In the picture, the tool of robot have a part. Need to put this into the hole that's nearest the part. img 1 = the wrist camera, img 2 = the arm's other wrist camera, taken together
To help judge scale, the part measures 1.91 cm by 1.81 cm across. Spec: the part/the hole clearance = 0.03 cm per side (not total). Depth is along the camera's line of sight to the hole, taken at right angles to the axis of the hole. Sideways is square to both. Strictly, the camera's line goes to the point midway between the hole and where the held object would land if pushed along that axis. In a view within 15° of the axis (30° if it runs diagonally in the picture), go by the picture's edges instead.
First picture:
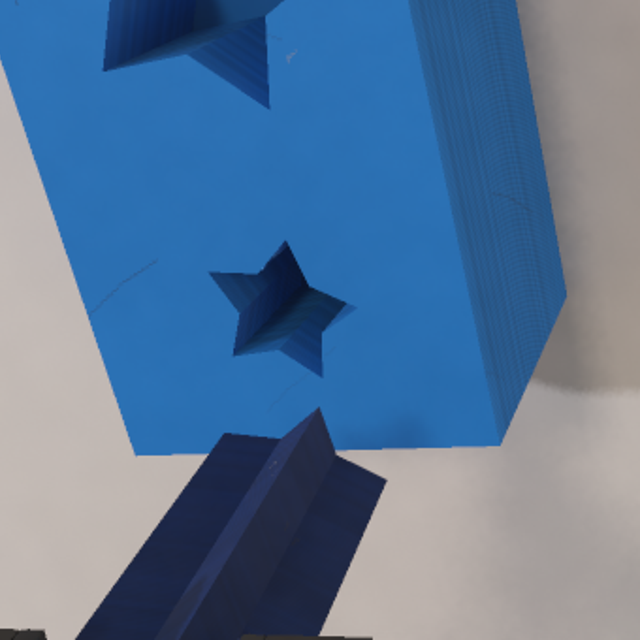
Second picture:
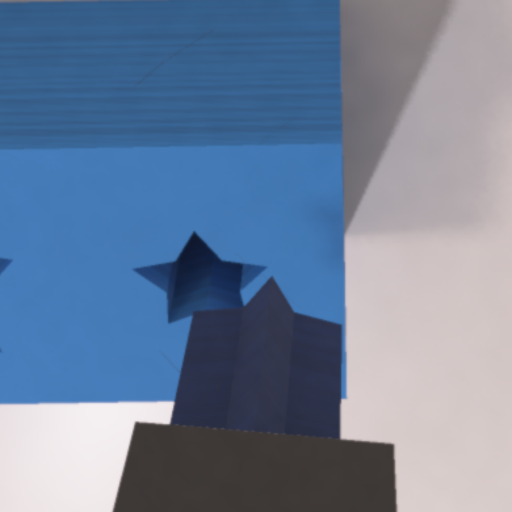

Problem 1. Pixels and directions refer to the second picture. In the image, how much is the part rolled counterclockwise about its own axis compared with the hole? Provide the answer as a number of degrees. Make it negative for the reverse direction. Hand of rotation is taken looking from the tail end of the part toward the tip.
-7
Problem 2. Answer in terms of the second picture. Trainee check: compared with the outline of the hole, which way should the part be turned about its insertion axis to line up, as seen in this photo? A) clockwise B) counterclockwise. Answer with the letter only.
B
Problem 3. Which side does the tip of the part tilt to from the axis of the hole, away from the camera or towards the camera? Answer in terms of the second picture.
away
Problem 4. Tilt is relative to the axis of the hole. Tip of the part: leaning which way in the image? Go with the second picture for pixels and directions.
Right
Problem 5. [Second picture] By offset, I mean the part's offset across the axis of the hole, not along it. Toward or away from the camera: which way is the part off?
Toward the camera
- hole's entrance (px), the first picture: [281, 311]
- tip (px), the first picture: [300, 478]
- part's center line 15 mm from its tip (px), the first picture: [248, 570]
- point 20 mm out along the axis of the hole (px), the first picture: [197, 400]
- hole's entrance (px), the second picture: [202, 283]
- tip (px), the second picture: [266, 336]
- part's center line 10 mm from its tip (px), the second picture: [260, 391]
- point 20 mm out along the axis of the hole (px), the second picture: [187, 387]
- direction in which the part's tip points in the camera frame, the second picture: [0.01, -0.56, 0.83]
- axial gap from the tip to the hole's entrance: 19 mm
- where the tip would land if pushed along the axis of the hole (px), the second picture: [273, 237]
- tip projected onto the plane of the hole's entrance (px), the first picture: [366, 384]
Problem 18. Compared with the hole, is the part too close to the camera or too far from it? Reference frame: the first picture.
Too far
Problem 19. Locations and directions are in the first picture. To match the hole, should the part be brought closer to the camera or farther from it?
Closer
